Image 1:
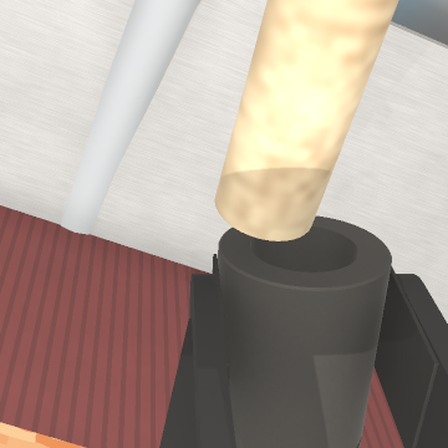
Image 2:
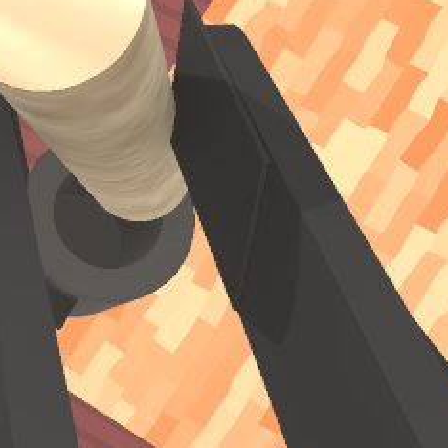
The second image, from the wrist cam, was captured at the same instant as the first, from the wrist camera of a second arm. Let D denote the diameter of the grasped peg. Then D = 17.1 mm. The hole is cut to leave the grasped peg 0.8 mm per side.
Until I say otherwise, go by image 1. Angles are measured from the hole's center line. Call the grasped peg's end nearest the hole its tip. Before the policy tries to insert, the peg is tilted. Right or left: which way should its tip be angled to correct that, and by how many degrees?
Right, 12 degrees

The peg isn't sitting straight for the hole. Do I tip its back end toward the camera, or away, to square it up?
Away

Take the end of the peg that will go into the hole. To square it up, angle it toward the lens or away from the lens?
Toward the lens

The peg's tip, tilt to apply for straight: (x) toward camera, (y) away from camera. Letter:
x

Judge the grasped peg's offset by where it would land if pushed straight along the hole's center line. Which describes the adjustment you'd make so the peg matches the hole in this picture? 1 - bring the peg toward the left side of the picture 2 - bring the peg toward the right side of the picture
2

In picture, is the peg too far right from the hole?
No
